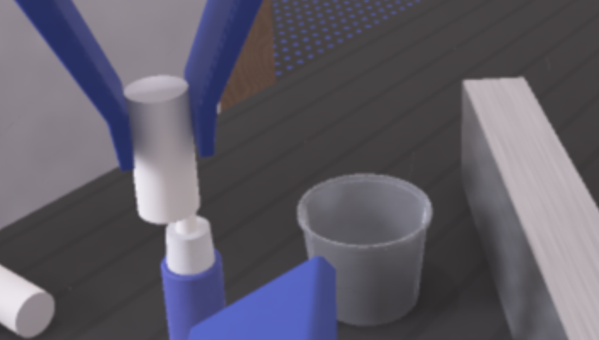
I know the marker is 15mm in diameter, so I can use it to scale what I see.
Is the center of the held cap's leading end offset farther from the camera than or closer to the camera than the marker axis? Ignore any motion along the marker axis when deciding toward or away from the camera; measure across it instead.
closer
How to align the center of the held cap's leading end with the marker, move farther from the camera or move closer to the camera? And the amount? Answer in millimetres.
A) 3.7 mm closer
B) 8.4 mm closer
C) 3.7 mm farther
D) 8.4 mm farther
C
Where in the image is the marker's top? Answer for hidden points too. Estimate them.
(185, 205)
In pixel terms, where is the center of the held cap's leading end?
(169, 207)
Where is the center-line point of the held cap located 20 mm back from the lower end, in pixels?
(162, 149)
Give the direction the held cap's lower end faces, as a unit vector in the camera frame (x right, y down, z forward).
[0.04, 0.93, 0.35]
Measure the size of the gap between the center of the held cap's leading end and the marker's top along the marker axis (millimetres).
2.2
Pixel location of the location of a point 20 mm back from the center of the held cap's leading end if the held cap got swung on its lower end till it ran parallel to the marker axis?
(162, 149)
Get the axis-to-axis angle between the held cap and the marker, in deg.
0
